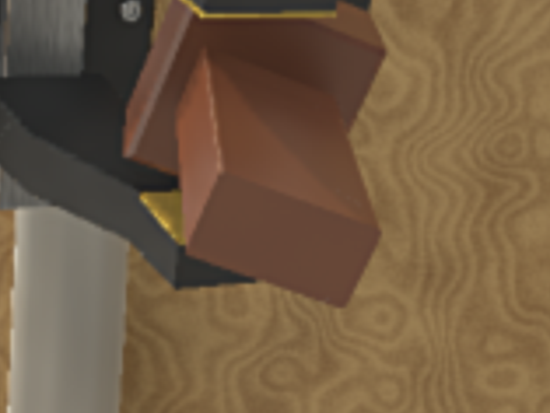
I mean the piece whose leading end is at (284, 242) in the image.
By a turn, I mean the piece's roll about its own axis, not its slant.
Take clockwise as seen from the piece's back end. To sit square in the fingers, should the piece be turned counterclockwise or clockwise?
clockwise
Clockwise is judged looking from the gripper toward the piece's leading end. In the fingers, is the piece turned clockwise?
no
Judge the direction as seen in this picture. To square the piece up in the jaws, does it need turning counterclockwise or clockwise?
counterclockwise
